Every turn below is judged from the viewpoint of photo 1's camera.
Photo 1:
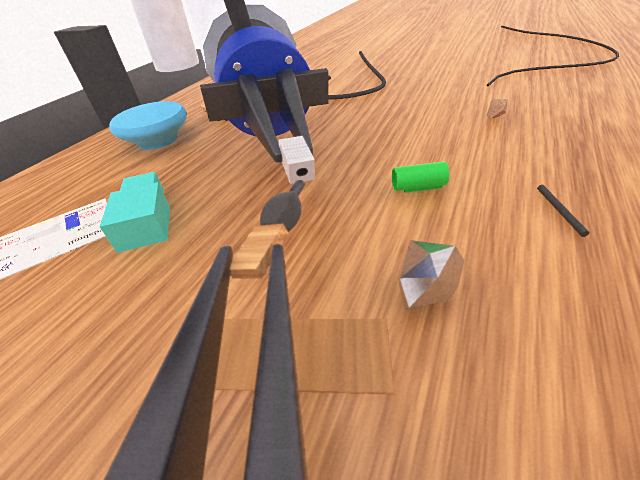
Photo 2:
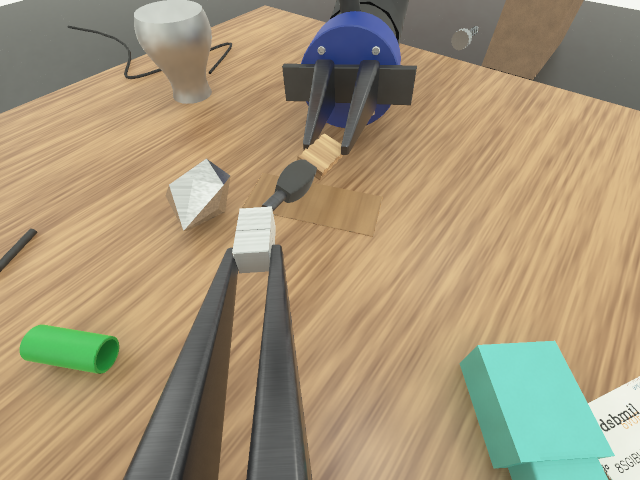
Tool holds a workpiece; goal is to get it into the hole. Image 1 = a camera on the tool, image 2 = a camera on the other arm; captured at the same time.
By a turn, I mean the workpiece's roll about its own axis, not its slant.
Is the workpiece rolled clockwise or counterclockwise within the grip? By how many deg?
20.7° counterclockwise
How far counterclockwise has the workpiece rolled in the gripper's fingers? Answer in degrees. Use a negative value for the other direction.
20.7
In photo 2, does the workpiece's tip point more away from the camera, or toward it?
toward
